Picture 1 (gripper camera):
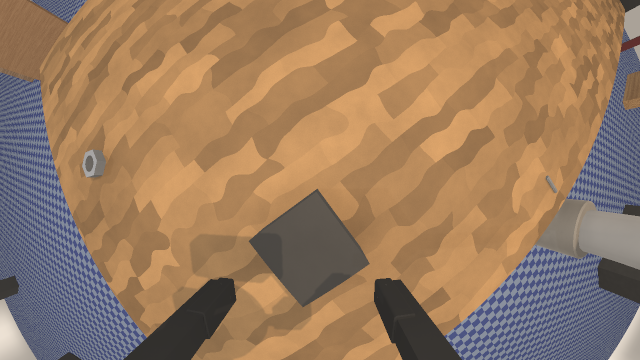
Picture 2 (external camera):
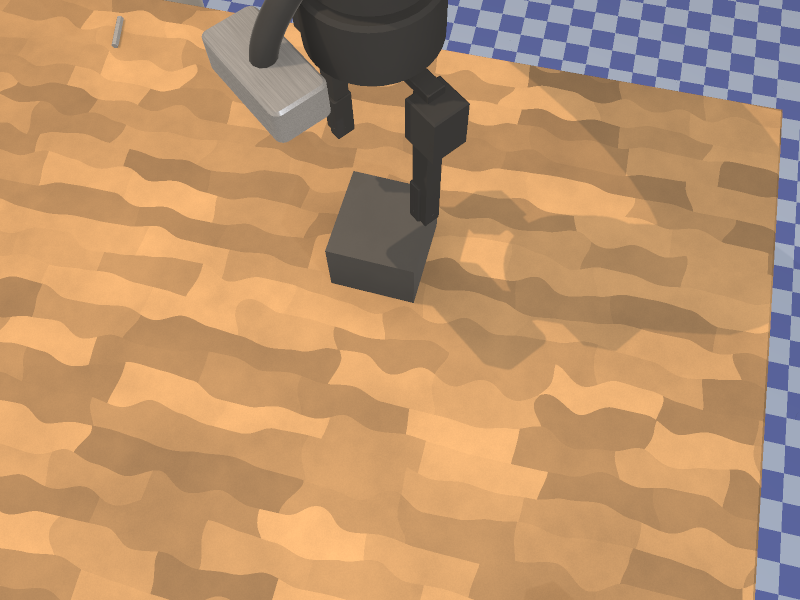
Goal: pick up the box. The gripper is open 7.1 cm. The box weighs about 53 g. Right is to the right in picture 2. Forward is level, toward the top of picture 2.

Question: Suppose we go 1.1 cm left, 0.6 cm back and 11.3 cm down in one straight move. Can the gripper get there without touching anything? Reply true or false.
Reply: false
